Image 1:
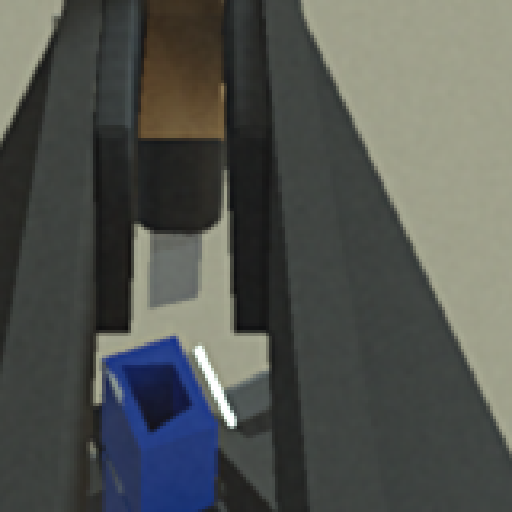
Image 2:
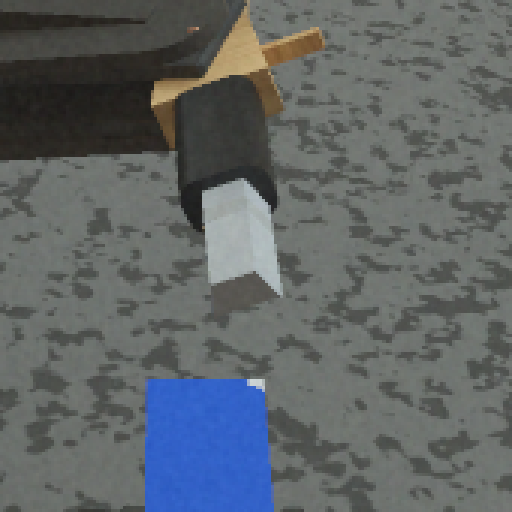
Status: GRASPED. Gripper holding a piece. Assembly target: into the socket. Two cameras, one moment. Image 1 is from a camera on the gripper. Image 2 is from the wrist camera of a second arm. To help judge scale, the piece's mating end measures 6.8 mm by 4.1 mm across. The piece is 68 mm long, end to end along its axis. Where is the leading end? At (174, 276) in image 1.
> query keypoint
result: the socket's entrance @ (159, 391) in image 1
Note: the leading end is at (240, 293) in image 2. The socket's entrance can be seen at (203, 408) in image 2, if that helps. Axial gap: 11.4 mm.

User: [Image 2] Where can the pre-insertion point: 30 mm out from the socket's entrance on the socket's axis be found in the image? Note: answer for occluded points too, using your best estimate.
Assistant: (196, 184)
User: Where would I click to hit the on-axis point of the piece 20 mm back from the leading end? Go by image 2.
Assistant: (224, 157)
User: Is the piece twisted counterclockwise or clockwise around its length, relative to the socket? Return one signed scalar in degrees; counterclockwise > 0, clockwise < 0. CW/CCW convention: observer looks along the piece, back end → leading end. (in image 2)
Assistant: -21
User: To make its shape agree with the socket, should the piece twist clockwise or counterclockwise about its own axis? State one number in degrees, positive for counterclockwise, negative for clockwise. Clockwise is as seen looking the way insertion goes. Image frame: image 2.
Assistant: +21
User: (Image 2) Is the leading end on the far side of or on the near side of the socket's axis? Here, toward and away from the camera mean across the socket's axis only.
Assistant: Near side
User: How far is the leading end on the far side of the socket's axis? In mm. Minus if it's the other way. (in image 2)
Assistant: -2.3
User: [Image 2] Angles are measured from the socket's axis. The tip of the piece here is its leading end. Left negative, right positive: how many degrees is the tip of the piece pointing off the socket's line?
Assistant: 2°
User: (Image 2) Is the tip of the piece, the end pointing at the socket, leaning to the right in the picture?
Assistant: Yes
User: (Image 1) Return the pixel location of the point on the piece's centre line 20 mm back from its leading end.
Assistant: (178, 134)
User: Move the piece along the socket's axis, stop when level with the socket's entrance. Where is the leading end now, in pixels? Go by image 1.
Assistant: (172, 350)
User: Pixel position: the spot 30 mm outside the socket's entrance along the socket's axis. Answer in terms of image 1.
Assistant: (163, 180)
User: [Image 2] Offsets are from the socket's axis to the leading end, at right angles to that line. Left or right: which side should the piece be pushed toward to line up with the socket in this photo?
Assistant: left
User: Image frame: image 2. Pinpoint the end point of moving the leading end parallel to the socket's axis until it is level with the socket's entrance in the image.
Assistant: (246, 387)
